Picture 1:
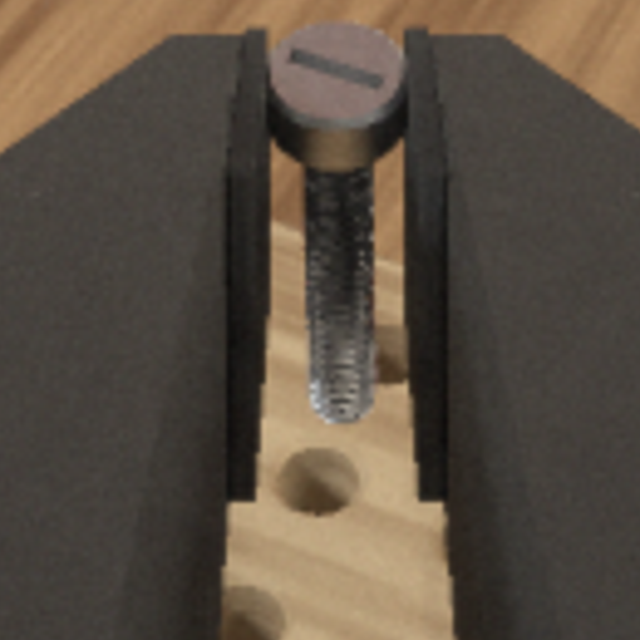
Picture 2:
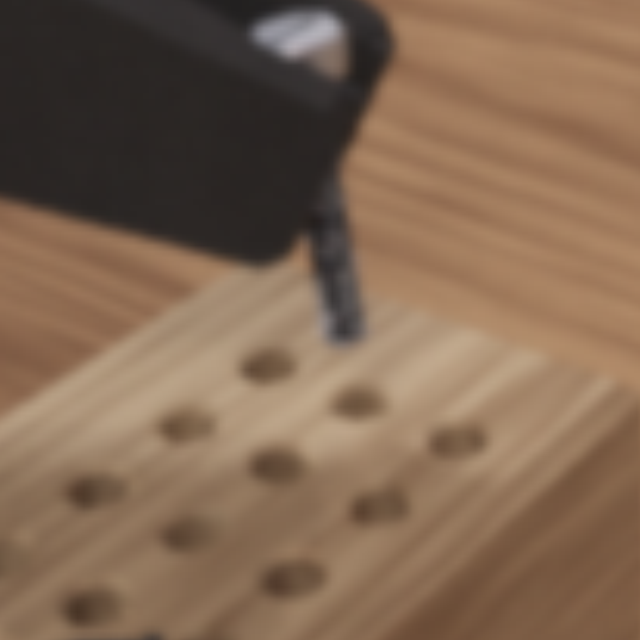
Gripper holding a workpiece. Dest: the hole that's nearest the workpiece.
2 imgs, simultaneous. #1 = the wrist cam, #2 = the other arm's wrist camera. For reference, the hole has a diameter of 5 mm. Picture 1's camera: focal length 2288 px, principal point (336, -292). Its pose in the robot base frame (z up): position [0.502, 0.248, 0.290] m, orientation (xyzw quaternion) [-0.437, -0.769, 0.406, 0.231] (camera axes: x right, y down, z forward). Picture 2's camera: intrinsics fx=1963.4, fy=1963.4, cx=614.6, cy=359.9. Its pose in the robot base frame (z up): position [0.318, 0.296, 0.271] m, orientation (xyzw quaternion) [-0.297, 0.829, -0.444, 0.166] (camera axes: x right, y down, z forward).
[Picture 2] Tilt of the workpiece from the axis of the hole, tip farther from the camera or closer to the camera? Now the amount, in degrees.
2 deg closer
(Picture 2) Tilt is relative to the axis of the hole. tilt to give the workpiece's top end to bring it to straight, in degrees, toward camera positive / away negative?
+2°
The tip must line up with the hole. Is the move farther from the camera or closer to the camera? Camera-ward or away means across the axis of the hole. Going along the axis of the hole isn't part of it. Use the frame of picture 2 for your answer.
farther
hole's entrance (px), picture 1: (318, 474)
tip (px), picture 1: (342, 398)
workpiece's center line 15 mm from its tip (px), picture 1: (339, 233)
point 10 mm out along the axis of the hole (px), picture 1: (317, 365)
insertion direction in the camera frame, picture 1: [0.00, 0.83, 0.56]
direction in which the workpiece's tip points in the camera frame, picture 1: [0.01, 0.79, 0.61]
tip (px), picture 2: (345, 338)
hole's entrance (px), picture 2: (361, 401)
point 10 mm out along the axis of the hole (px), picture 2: (351, 304)
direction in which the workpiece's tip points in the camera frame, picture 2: [0.07, 0.84, 0.53]
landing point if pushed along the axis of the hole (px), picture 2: (353, 409)
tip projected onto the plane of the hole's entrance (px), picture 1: (342, 479)
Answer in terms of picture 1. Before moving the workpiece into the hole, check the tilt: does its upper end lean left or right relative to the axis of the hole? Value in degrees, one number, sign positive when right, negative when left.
-1
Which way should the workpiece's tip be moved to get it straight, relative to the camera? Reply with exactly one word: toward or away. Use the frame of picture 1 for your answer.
toward
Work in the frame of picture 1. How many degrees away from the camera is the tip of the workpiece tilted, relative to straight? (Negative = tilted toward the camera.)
4°
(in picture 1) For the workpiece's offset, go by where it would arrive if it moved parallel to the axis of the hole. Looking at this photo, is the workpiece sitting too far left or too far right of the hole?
It's sitting too far right.
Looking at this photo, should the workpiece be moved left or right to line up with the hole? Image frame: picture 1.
It should be moved left.
